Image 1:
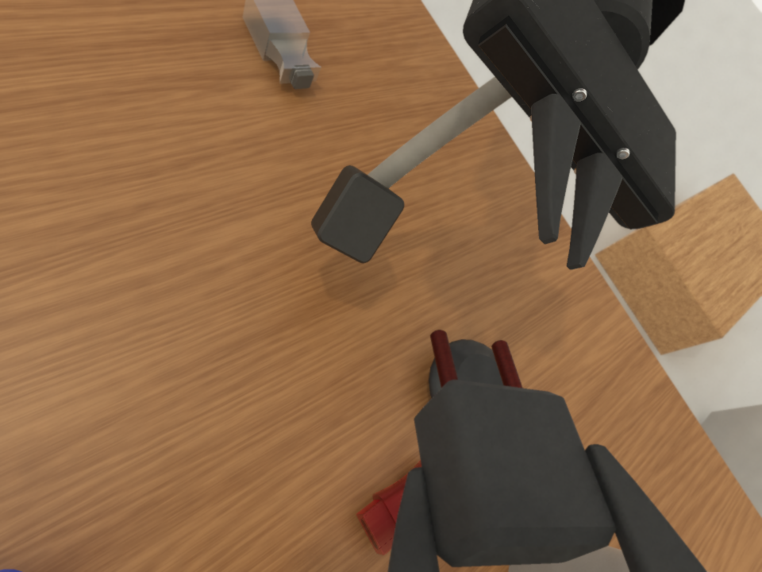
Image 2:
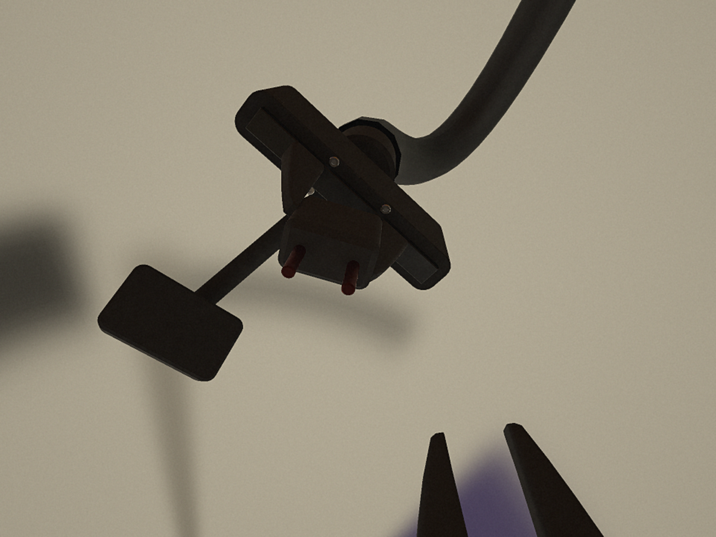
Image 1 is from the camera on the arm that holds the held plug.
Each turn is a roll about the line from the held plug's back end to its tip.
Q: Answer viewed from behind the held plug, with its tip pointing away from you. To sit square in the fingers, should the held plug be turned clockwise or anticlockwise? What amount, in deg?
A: 27 degrees anticlockwise

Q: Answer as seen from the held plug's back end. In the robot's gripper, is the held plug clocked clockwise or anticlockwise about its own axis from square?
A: clockwise

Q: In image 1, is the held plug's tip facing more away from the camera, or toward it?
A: away
